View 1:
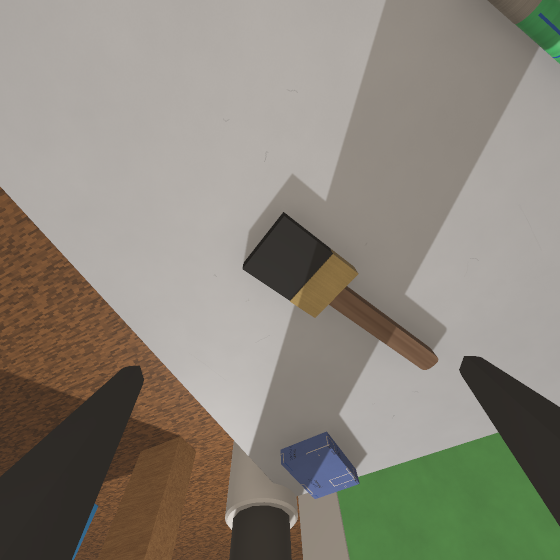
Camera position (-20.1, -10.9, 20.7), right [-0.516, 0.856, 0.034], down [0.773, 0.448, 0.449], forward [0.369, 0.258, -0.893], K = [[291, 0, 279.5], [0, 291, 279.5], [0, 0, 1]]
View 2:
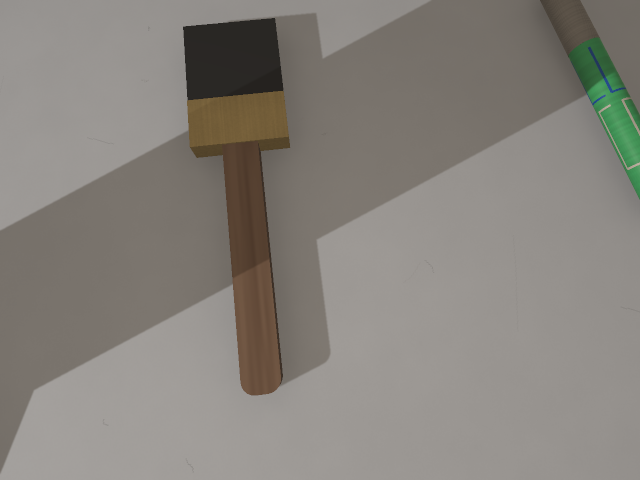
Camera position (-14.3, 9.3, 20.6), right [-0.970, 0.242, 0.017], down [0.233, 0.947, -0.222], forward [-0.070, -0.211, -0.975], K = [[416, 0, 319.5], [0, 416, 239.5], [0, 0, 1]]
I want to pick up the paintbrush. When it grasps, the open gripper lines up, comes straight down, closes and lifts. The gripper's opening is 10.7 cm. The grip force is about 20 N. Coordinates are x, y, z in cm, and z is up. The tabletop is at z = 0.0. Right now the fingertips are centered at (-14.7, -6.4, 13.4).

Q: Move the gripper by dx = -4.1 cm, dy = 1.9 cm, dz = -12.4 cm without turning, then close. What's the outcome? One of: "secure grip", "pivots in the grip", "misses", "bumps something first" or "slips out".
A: misses
